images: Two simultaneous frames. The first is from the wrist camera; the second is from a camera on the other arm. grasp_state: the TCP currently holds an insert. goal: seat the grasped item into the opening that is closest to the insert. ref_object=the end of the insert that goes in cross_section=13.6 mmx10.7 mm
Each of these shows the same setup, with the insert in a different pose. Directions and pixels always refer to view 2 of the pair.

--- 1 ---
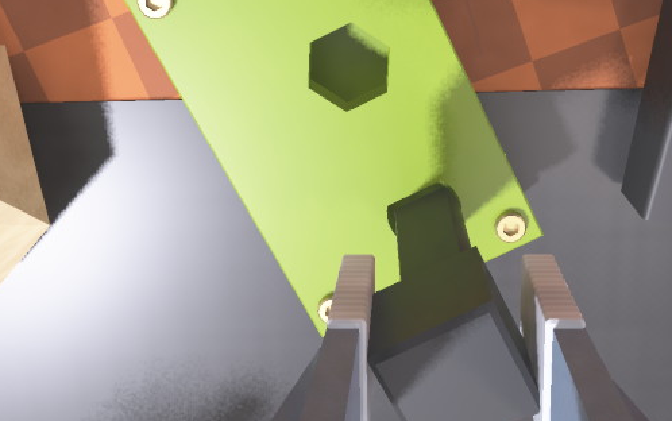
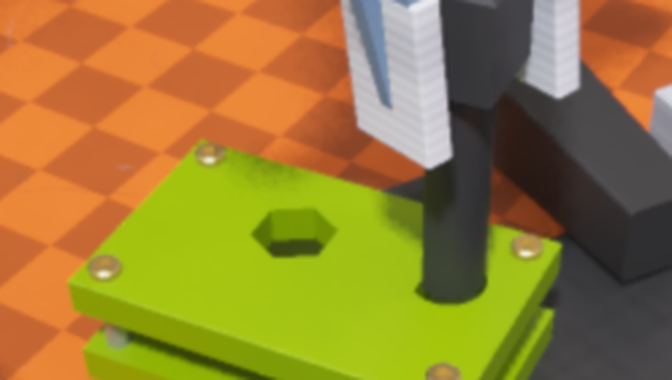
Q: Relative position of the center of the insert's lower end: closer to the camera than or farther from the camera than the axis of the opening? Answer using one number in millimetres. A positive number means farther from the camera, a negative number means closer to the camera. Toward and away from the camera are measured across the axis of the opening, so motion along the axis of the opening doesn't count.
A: 0.5
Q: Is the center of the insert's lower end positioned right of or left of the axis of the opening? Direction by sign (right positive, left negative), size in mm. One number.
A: 0.5

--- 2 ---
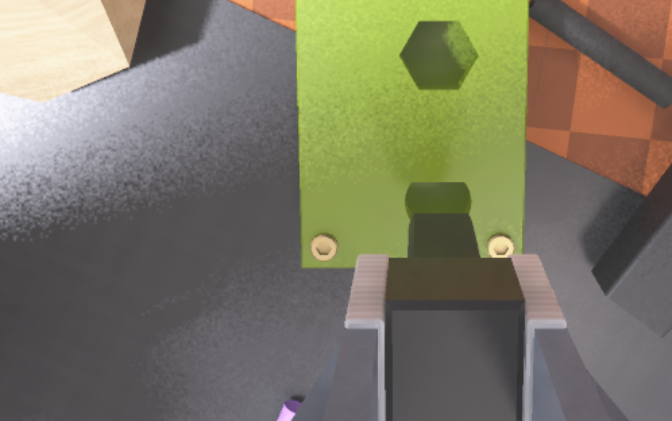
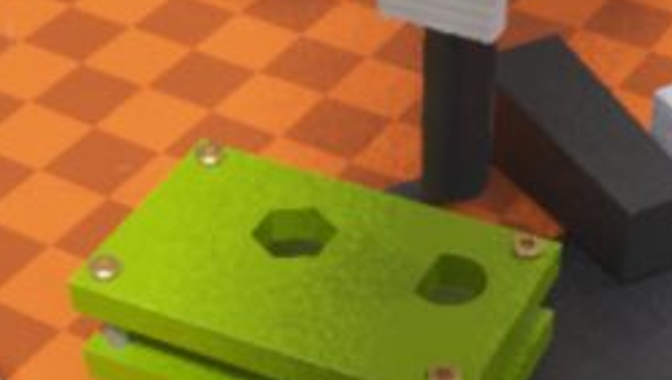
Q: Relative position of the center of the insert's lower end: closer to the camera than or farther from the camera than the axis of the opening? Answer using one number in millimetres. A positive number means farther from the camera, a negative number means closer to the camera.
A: 0.0
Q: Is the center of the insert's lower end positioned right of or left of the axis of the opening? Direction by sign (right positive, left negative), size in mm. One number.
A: 0.0

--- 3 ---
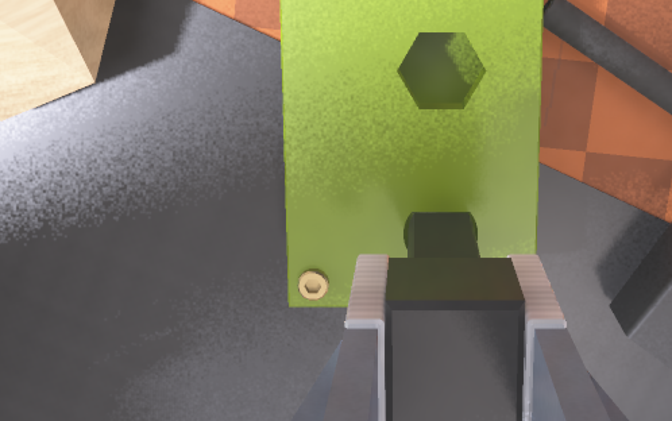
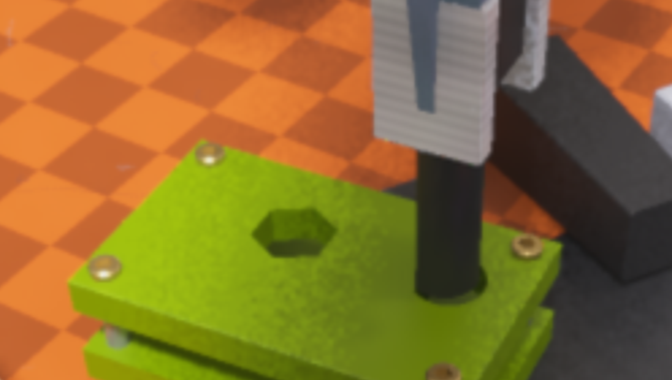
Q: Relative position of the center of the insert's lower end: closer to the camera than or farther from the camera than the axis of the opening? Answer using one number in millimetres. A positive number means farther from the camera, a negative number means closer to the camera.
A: 0.4
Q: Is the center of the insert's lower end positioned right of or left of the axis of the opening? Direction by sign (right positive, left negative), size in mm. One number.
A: -0.7

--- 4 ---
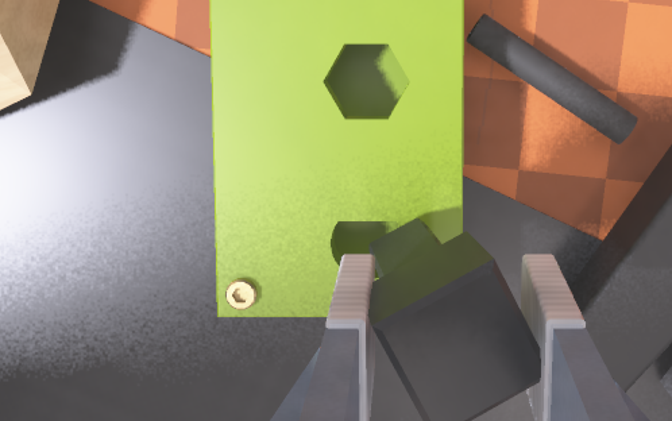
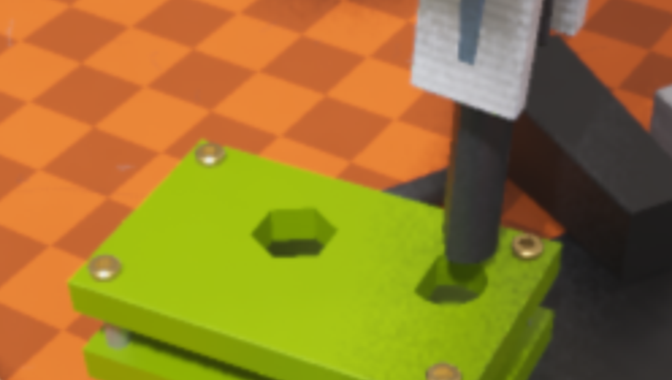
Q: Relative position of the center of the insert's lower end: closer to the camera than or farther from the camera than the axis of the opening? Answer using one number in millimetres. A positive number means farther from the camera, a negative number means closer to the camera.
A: 6.8
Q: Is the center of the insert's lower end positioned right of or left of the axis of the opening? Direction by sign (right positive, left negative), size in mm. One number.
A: 2.6

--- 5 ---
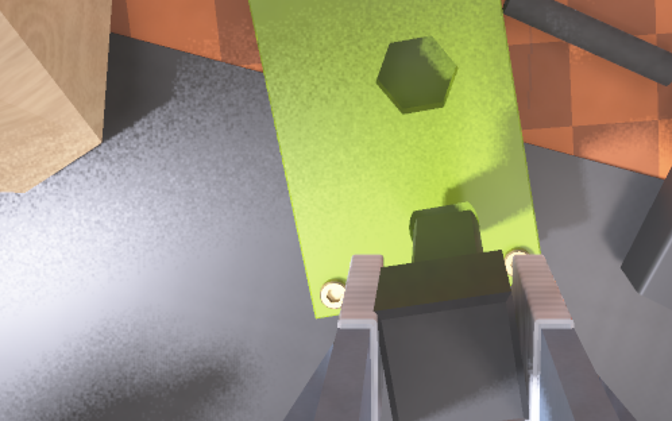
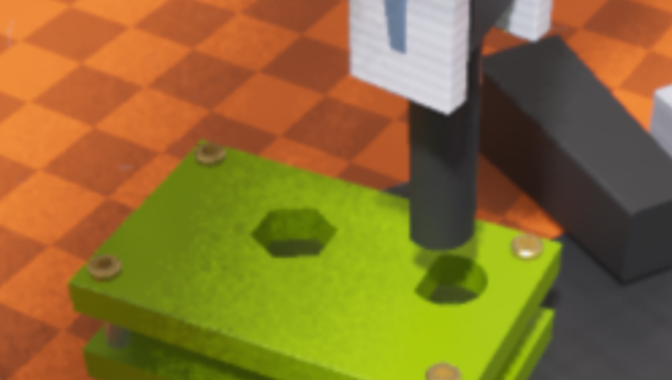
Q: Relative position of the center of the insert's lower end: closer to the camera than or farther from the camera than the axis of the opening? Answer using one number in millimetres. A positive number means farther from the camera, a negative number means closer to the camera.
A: 1.4
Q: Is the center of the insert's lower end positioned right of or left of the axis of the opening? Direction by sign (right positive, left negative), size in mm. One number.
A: -2.0

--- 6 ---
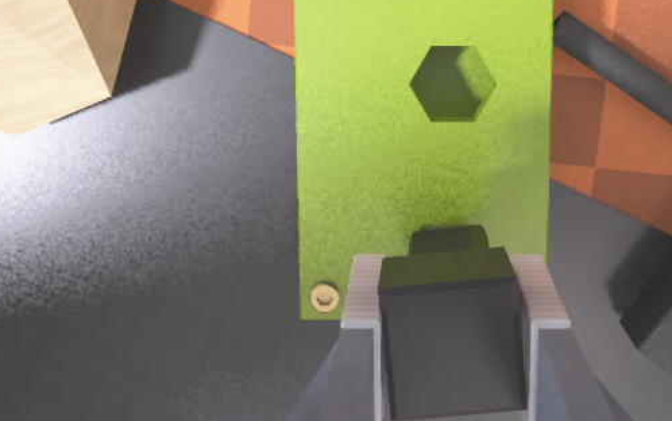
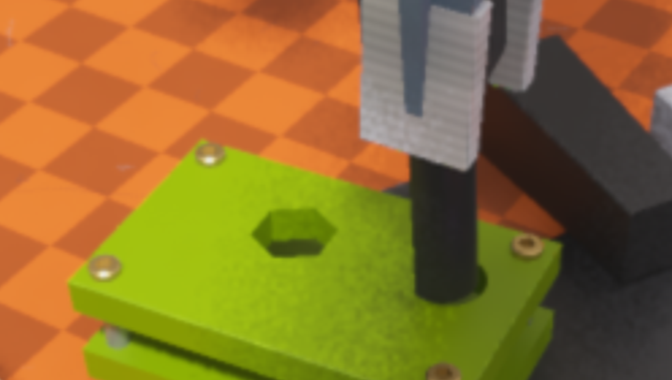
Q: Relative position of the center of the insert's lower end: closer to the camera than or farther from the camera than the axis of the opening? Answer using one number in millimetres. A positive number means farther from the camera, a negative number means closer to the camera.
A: -2.0
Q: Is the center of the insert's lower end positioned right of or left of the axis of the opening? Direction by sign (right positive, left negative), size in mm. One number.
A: -1.0
